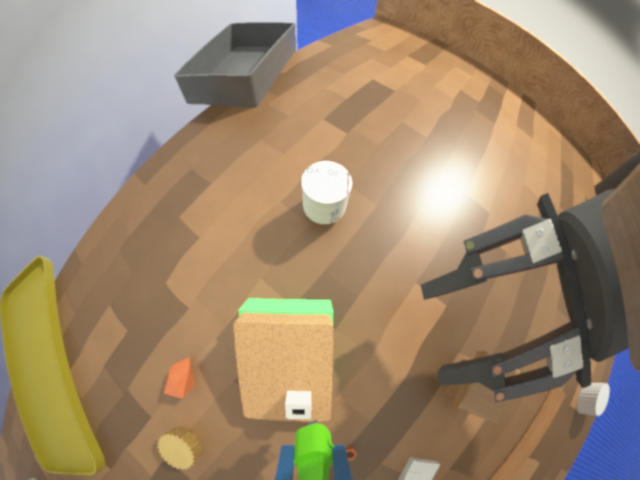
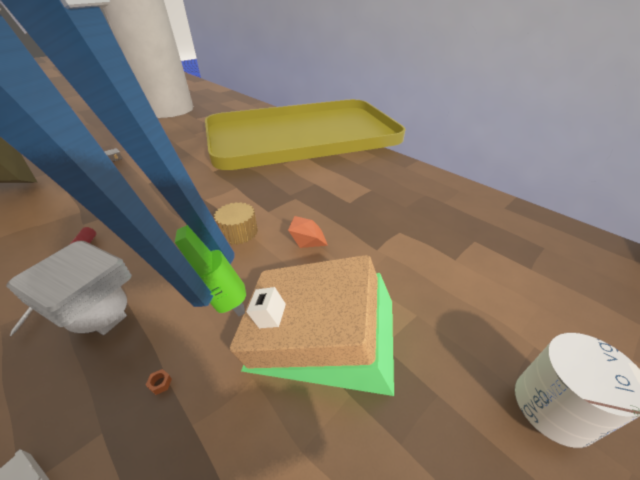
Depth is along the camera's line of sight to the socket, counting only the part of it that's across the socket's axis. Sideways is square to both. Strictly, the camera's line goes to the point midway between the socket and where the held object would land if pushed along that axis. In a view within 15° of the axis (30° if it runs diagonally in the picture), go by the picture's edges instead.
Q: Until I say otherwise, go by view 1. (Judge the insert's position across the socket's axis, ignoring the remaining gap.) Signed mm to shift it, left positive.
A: 8.5 mm
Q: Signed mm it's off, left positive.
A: -8.5 mm
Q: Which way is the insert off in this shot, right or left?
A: It's off to the right.
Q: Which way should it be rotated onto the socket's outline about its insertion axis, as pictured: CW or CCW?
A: CW
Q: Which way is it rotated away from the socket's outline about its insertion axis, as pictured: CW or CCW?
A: CCW
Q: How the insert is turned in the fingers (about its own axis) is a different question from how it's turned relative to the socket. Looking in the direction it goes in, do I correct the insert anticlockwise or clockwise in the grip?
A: clockwise
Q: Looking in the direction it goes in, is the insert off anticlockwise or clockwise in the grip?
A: anticlockwise
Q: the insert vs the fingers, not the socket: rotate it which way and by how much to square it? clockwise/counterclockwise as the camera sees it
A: clockwise, 29°
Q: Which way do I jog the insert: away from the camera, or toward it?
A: toward
